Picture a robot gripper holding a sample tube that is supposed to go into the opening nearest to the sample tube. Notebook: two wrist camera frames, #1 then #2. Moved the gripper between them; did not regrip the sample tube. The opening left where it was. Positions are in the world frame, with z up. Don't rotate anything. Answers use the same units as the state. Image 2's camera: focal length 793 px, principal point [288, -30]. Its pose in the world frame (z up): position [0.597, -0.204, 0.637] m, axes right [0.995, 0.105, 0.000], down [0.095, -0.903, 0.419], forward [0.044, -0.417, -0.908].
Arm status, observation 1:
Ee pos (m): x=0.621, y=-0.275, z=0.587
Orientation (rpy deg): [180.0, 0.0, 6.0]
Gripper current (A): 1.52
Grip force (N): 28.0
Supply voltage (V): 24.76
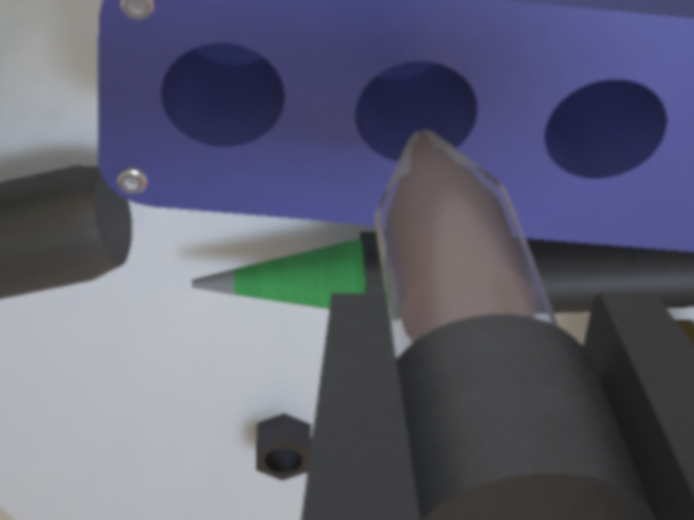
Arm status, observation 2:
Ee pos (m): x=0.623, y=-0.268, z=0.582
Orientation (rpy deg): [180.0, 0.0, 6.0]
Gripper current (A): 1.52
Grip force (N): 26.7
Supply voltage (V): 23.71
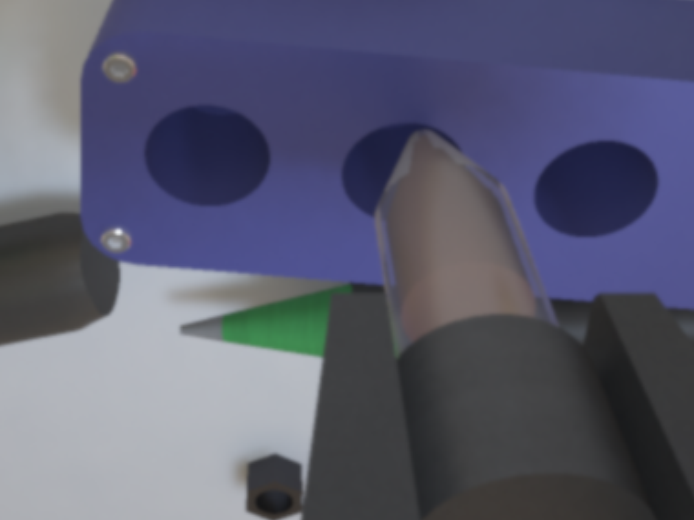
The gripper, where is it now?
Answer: x=0.623, y=-0.268, z=0.582
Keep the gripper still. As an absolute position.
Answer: x=0.623, y=-0.268, z=0.582
